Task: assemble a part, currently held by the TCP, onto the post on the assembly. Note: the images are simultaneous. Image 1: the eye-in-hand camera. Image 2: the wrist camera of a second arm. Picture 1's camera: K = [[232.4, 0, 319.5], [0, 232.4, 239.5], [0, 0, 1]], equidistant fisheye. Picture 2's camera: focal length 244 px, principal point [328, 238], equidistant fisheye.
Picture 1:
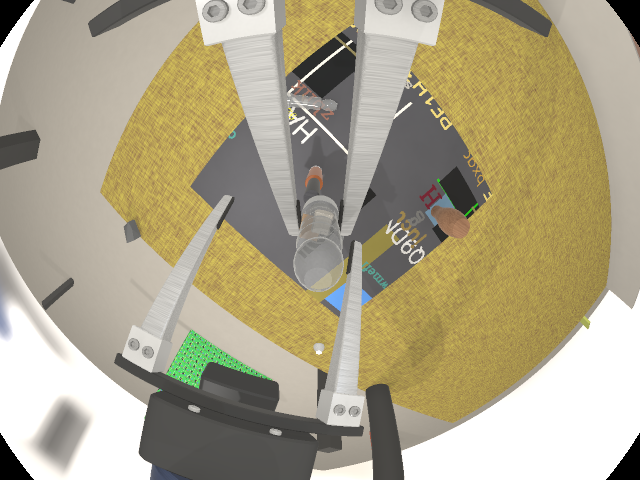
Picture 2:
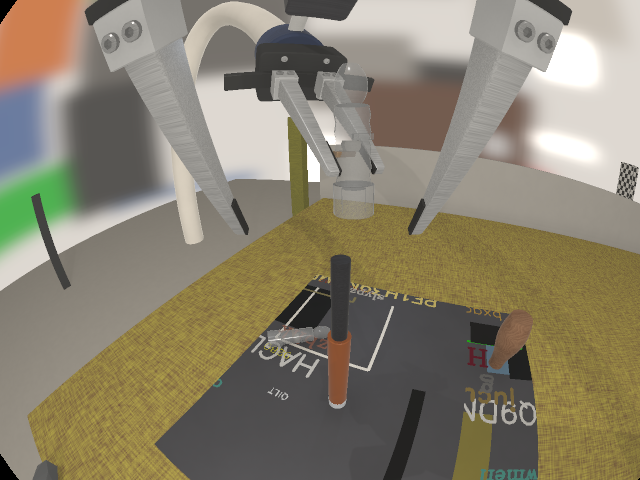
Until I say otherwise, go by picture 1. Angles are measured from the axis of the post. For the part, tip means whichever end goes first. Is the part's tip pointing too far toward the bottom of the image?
Yes
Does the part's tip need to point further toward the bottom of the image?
No
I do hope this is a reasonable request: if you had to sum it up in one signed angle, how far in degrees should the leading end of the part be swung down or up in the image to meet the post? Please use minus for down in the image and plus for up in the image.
+2°
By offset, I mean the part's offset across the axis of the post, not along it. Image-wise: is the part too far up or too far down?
Too far down
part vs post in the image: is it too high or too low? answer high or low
low
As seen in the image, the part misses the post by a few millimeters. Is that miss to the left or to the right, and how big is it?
To the right, 6.2 mm
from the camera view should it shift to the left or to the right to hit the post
to the left
